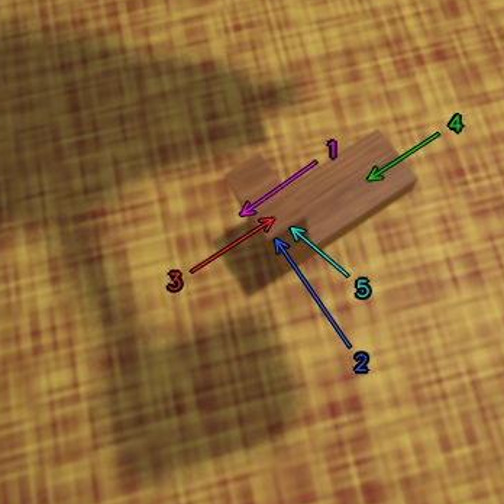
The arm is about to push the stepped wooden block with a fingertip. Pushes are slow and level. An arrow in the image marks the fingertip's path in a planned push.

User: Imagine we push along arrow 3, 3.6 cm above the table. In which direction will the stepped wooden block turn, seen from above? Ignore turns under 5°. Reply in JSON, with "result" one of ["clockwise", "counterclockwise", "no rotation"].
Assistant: {"result": "no rotation"}
